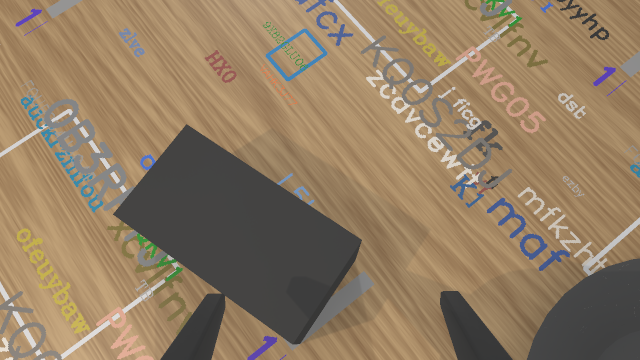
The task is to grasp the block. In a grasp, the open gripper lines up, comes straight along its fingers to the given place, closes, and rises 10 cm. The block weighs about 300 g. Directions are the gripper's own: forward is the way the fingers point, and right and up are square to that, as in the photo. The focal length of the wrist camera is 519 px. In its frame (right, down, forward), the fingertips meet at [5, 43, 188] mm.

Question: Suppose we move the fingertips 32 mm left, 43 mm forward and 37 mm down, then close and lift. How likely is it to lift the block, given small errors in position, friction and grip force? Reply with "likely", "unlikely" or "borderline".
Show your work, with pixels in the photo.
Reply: Open fingertips: [180, 322] and [347, 320]
Their height above the table: 44 mm
Way in: clear.
The fingers overlap it by 19 mm from their tips.
They meet a corner or a slope.
That's too steep for friction to hold.
Answer: unlikely

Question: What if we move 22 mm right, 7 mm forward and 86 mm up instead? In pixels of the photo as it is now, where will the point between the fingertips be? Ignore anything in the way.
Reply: [396, 52]

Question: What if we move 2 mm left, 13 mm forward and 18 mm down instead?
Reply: [326, 322]
